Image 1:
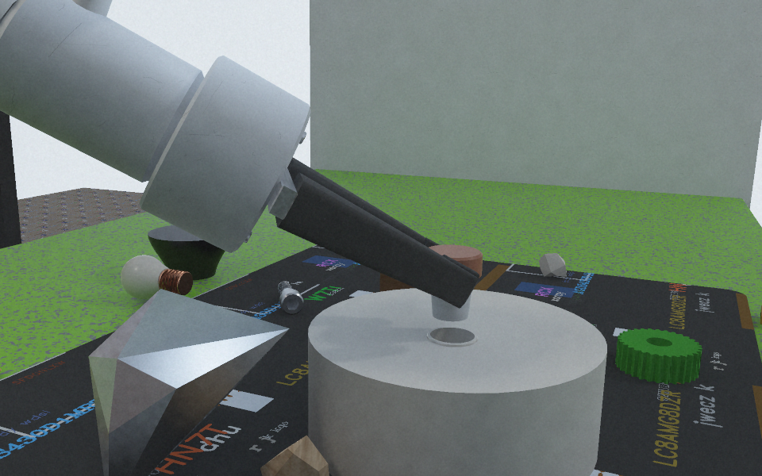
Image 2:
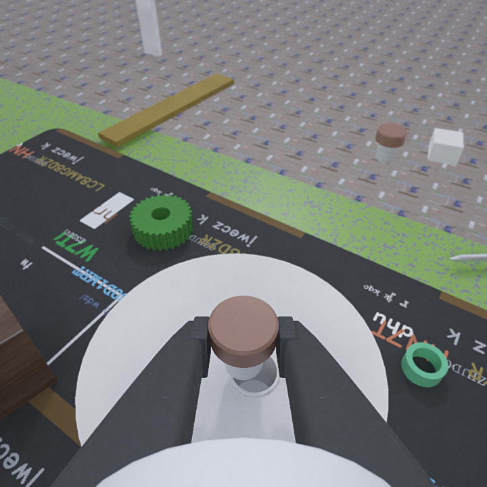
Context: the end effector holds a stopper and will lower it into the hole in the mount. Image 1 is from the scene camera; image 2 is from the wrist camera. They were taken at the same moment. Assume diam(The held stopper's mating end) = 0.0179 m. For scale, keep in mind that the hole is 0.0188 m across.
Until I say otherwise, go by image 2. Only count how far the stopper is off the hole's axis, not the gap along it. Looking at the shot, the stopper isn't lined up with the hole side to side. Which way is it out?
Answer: Left
